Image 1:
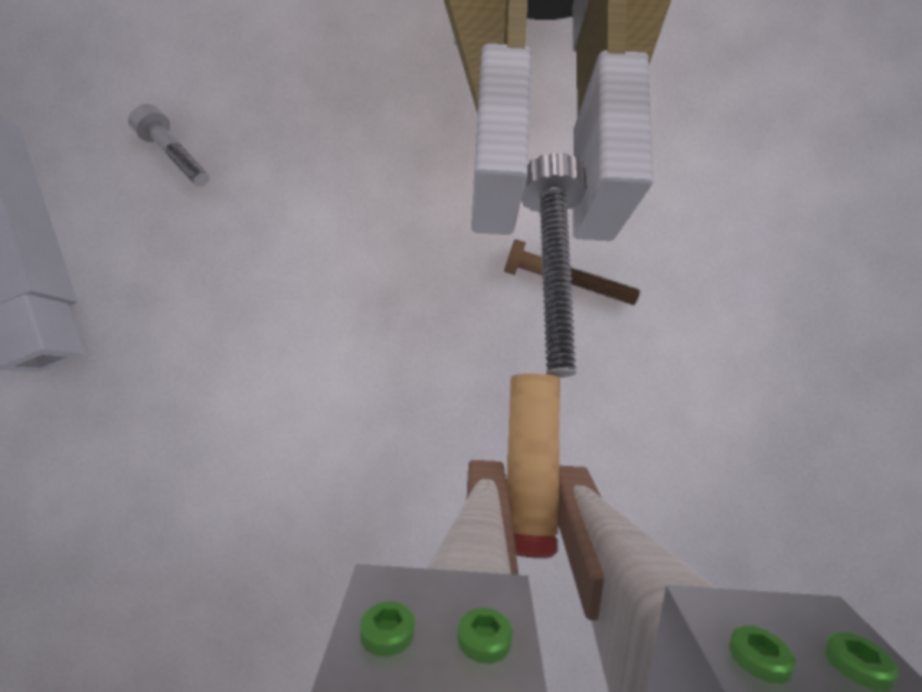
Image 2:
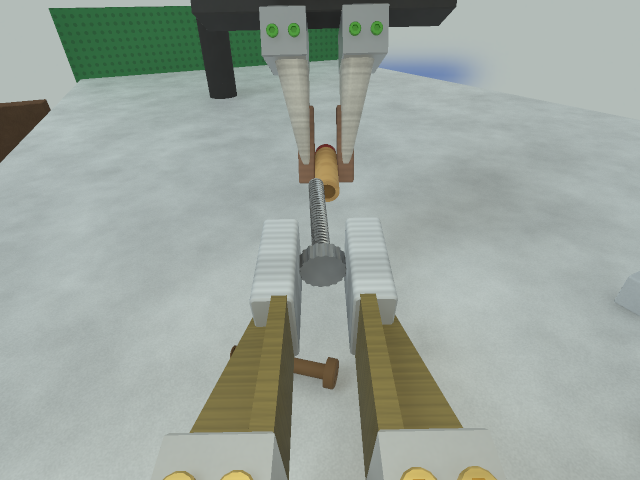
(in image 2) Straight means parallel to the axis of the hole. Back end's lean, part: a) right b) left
a

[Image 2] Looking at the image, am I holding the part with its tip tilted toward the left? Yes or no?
Yes

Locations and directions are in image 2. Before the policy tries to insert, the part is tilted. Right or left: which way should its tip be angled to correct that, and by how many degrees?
Right, 3 degrees

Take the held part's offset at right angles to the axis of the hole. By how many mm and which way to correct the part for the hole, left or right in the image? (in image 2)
4.4 mm right

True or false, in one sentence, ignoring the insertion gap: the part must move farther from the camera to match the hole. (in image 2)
True, it must move farther from the camera.

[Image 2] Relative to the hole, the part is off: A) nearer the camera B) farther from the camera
A

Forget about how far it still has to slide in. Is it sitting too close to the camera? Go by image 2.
Yes

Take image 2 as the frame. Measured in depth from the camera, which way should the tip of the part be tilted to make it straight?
Away from the camera
